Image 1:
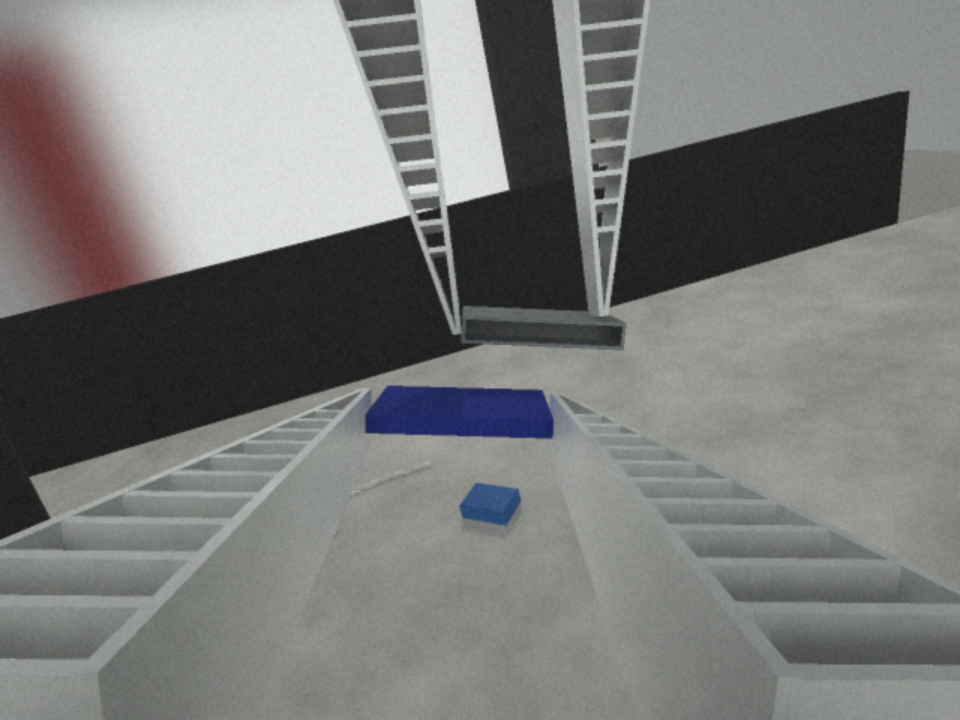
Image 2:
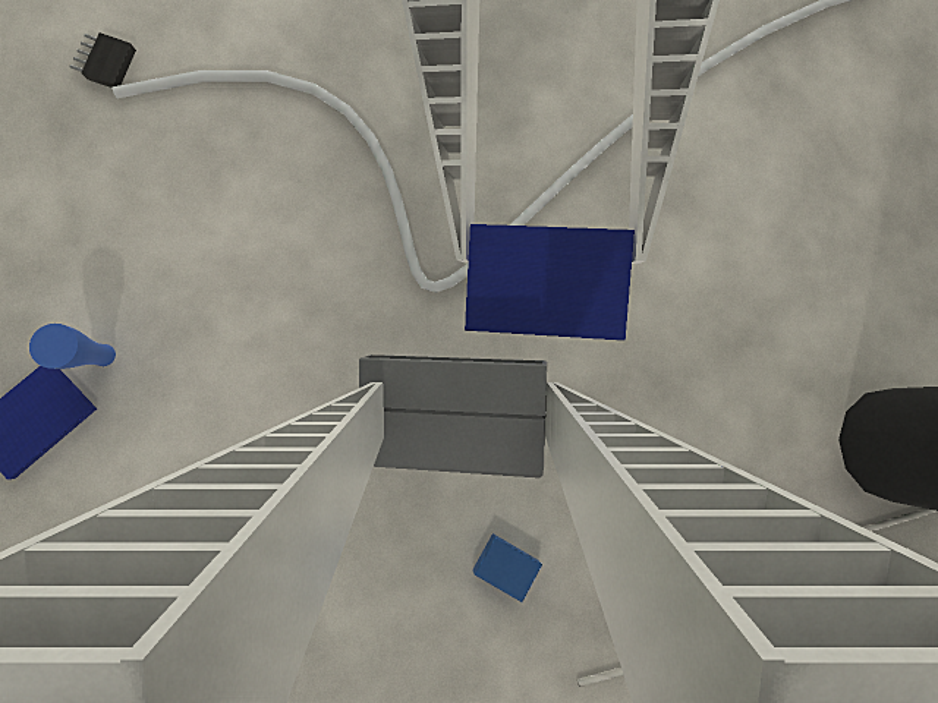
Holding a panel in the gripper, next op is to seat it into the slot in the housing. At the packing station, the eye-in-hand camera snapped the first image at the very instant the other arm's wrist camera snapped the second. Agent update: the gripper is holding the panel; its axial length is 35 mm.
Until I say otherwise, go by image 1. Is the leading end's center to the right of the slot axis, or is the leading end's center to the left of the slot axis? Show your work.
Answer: Leading end at (464, 395), slot at (543, 333)
Gap along the axis ≈ 6.6 mm
Pushed straight in, it lands at (464, 390)
Its miss has a component of 78.7 px left
Scale that way ≈ 2.87 px/mm
Offset = 78.7 / 2.87 = 27.4 mm
Final answer: left
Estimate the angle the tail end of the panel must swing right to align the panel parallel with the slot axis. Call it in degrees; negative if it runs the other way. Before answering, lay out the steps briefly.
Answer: Leading end at (464, 395)
30 mm back along its center line: (460, 421)
If it were straight, that would be at (464, 421)
The difference has a component of 4.0 px left
At about 3.48 px/mm, that's 4.0 / 3.48 = 1.1 mm
Its tail end leans asin(1.1 / 30) = 2° that way, so its leading end points right
Final answer: 2
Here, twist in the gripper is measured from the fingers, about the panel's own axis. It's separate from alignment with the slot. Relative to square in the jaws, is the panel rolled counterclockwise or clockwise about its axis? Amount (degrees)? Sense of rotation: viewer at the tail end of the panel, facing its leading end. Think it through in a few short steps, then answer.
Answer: Across its leading end, its midline runs from (387, 393) to (542, 397)
Square in the fingers, that would run from (387, 393) to (542, 397)
So it's rolled about 0°
Final answer: 0 deg
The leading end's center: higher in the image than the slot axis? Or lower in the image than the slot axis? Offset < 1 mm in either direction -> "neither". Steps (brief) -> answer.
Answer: Leading end at (464, 395), slot at (543, 333)
Gap along the axis ≈ 6.6 mm
Pushed straight in, it lands at (464, 390)
Its miss has a component of 57.0 px toward the bottom of the picture
Scale that way ≈ 2.82 px/mm
Offset = 57.0 / 2.82 = 20.2 mm
Final answer: lower
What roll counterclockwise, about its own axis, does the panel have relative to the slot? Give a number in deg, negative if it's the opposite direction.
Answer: 1
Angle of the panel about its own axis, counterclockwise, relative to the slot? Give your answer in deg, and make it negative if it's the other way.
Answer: 1
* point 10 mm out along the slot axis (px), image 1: (547, 337)
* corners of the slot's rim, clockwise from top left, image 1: (465, 319), (622, 326), (620, 346), (465, 340)
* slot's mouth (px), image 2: (453, 359)
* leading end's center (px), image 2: (543, 334)
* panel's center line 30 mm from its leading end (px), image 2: (549, 244)
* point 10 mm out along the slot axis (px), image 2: (453, 326)
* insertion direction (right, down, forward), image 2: [-0.01, 0.99, 0.10]
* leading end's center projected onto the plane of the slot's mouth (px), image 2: (542, 354)
